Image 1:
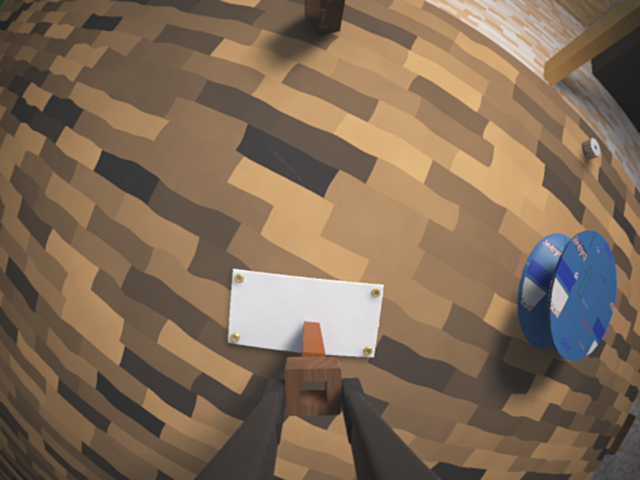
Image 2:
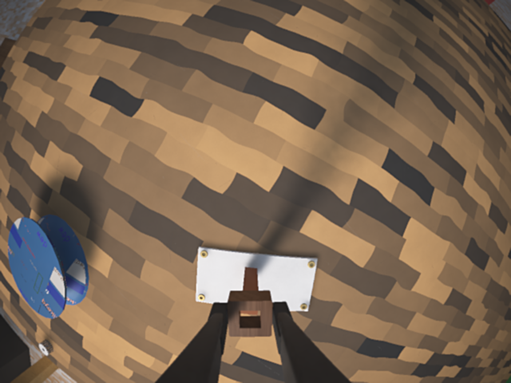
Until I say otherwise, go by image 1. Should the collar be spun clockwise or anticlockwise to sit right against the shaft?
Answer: clockwise
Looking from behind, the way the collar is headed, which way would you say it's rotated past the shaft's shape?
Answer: Counterclockwise.
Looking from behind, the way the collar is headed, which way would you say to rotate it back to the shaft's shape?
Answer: Clockwise.
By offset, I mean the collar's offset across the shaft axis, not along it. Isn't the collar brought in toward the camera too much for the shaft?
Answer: No
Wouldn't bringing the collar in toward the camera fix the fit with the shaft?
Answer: Yes
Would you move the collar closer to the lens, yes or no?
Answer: Yes
